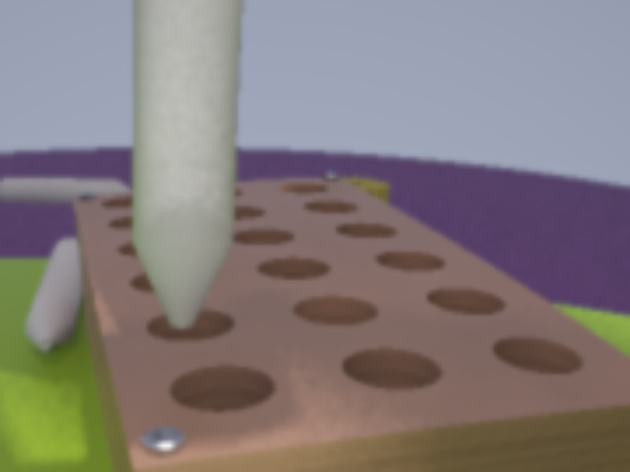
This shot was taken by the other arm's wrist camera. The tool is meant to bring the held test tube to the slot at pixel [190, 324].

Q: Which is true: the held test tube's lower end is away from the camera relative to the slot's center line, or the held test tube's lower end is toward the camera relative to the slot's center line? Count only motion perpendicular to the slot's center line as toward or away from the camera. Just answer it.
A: toward
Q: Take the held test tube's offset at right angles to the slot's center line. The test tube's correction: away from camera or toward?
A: Away from the camera.
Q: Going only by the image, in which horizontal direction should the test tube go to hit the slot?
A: Rightward
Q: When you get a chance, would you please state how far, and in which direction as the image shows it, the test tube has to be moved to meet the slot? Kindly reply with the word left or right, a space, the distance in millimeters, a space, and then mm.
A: right 1.6 mm
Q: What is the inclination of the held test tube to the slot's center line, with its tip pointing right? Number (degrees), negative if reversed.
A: -3
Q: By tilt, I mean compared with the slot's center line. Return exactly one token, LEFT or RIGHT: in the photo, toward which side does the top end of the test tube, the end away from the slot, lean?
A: RIGHT
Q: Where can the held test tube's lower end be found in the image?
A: (182, 323)
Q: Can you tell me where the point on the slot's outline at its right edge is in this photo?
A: (234, 322)
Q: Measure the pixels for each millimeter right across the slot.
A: 4.7
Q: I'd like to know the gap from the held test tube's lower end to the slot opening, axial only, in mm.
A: 7.2 mm
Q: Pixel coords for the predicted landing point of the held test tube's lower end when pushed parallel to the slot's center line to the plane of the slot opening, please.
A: (184, 357)
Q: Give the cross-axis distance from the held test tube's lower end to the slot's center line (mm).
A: 17.9 mm
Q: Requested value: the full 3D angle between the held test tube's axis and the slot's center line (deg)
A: 3°
